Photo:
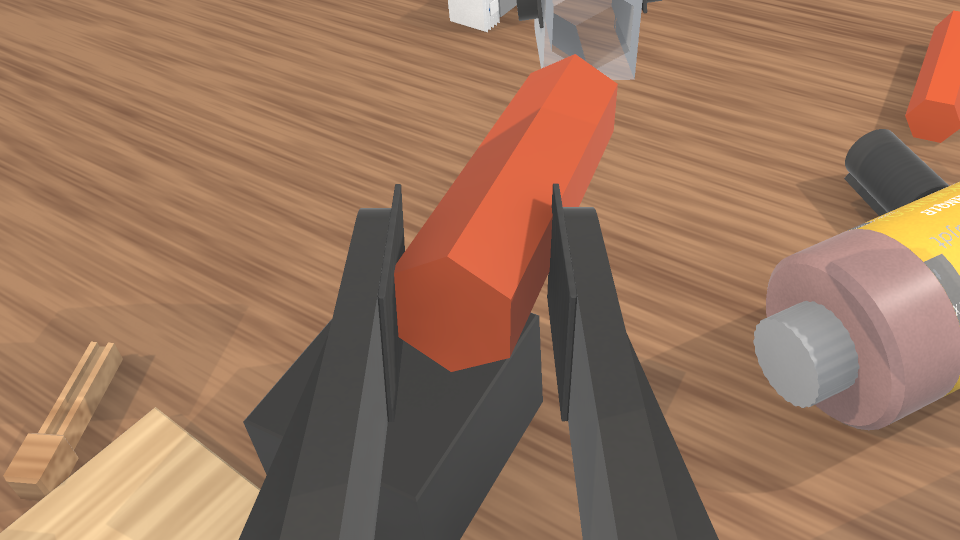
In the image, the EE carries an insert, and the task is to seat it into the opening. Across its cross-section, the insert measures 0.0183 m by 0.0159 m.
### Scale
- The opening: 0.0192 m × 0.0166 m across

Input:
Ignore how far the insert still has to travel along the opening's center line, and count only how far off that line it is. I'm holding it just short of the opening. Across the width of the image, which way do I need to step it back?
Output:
To the right.

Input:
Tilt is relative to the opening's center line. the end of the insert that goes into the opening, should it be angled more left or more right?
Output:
left

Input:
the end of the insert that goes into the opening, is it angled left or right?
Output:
right
